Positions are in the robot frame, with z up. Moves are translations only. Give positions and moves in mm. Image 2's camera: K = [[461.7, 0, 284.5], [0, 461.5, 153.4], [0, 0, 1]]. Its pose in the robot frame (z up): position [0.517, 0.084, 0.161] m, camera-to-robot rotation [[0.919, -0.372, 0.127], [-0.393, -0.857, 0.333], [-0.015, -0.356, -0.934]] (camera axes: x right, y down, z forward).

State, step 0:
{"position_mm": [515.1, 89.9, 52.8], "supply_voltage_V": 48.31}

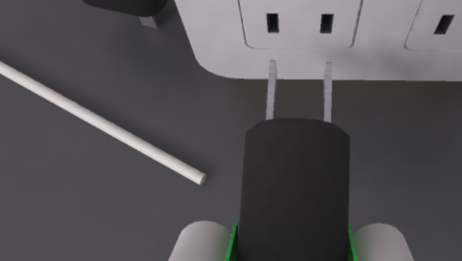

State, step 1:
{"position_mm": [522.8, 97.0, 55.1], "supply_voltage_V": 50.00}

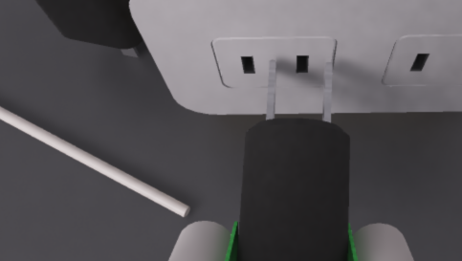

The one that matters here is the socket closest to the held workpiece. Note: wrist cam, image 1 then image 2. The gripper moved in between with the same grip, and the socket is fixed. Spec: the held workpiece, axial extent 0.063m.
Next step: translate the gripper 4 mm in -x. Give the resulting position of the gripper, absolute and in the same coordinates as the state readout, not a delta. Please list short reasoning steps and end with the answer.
Now at [522.8, 97.0, 55.1]
Move by [-4.0, 0.0, 0.0]
x: 522.8 - 4.0 = 518.8
y: 97.0 + 0.0 = 97.0
z: 55.1 + 0.0 = 55.1
Final answer: [518.8, 97.0, 55.1]
